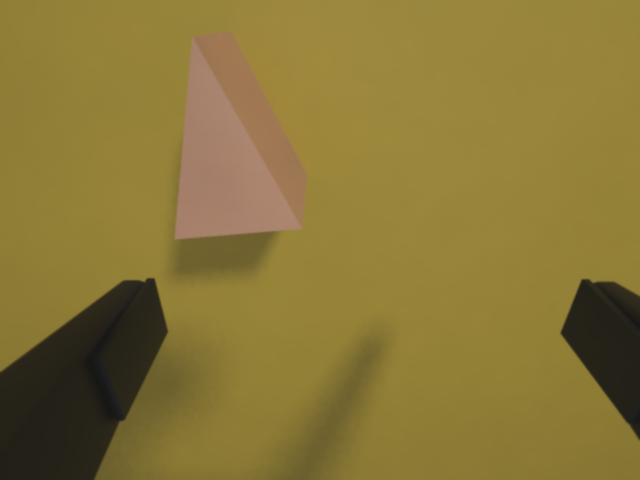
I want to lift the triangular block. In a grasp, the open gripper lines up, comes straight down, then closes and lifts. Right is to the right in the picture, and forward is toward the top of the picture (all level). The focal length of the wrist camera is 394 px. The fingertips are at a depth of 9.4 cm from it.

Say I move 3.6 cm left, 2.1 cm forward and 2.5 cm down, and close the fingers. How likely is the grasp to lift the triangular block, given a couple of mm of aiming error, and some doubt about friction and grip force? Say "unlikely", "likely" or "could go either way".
unlikely

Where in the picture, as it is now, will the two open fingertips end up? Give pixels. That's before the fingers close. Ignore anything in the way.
(47, 184) and (408, 184)
